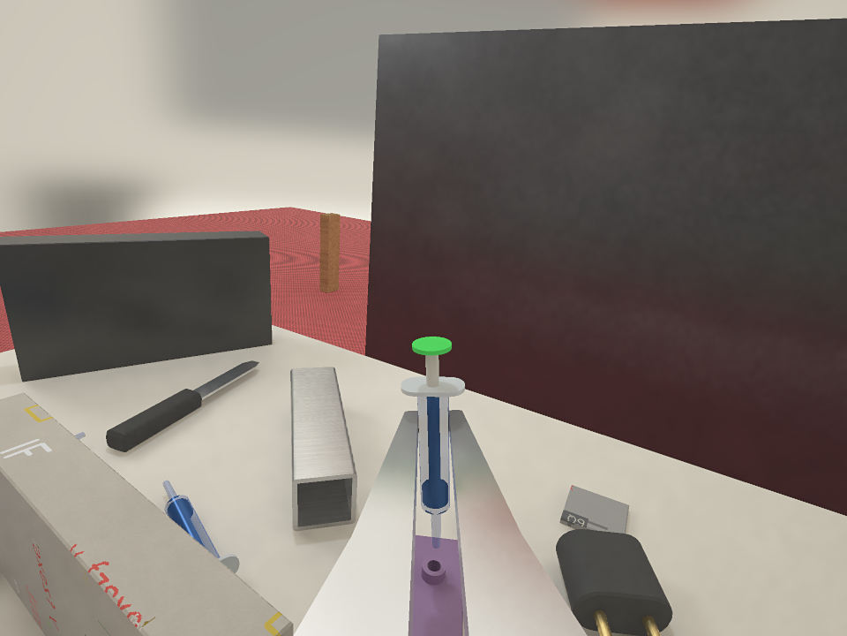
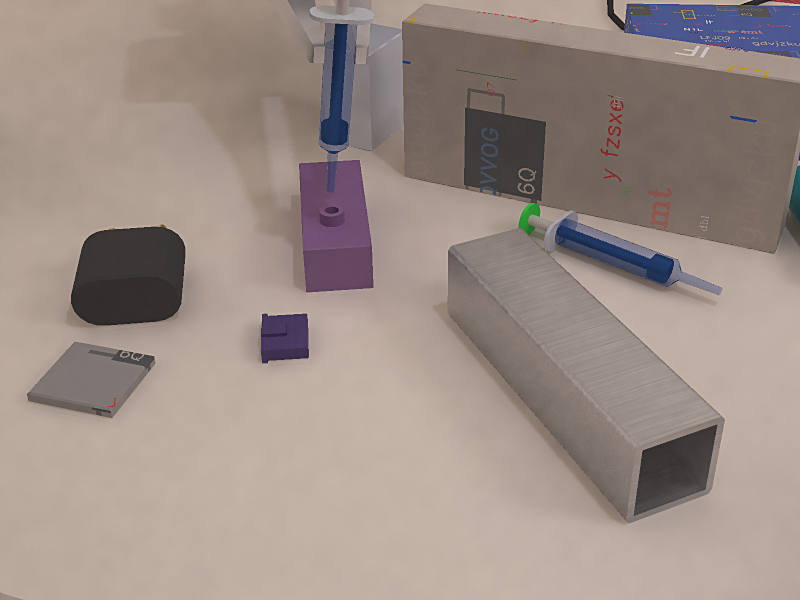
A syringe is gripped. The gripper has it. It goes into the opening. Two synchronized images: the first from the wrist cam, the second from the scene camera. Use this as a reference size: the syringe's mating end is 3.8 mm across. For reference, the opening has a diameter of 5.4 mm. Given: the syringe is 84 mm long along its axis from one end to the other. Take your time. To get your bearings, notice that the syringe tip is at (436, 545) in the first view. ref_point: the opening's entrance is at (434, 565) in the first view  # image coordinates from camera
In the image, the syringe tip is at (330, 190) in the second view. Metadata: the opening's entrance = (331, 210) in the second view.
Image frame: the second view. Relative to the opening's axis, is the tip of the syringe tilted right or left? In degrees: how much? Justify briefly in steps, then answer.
Tip at (330, 190)
50 mm back along its center line: (338, 65)
If it were straight, that would be at (322, 64)
The difference has a component of 15.7 px right
At about 2.88 px/mm, that's 15.7 / 2.88 = 5.5 mm
Its tail end leans asin(5.5 / 50) = 6° that way, so its tip points left
=> left, 6 deg
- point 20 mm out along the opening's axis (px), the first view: (438, 525)
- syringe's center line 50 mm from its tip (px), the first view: (433, 433)
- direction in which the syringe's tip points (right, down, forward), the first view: [0.03, 0.95, 0.32]
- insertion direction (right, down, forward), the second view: [0.02, 0.82, 0.57]
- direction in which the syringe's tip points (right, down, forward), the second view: [-0.09, 0.82, 0.57]
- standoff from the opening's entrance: 9.1 mm
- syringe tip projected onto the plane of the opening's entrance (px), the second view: (331, 211)
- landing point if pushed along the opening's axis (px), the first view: (434, 563)
